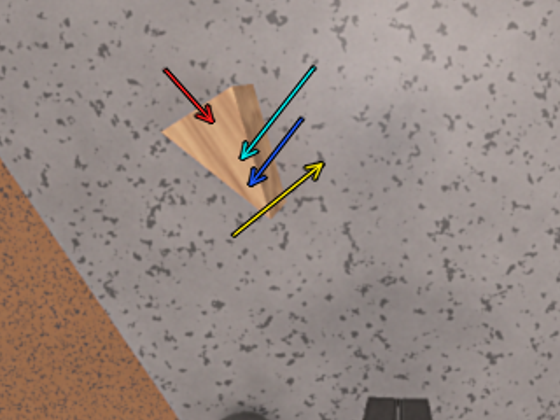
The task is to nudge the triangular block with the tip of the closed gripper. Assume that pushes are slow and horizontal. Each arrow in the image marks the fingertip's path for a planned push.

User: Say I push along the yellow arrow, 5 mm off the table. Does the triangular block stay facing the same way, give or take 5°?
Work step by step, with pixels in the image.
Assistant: The push goes from [233, 235] to [321, 164].
In the image, it goes mostly right.
The center of mass is at [233, 142]. Projected to the push's height, it's at [241, 138].
The push's line passes below the center of mass.
Pushing right, below the center of mass, turns it counterclockwise.
Answer: No.
